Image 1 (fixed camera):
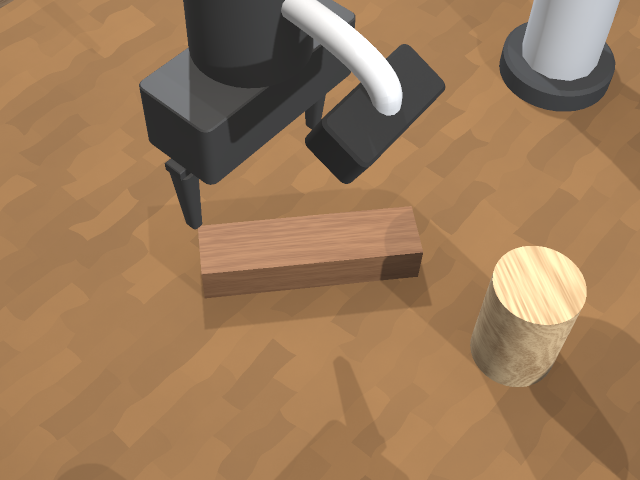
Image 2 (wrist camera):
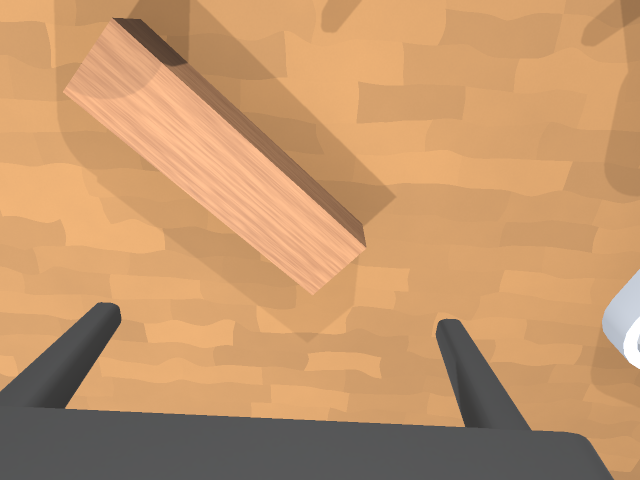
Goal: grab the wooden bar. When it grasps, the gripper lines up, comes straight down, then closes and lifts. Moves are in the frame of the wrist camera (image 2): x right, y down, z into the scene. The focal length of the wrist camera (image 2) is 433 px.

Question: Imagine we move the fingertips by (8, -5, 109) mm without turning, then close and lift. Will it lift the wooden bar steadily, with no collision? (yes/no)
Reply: no
